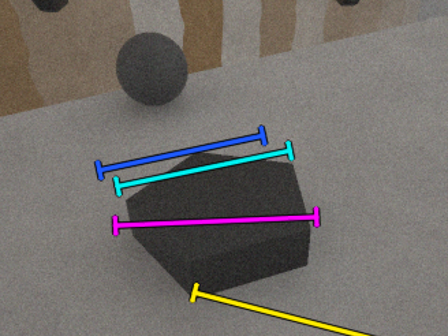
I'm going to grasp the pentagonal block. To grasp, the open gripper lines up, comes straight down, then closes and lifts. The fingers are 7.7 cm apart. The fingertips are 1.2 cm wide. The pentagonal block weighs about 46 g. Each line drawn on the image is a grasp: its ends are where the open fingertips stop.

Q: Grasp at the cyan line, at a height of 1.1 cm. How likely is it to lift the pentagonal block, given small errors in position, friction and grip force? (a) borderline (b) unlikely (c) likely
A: b
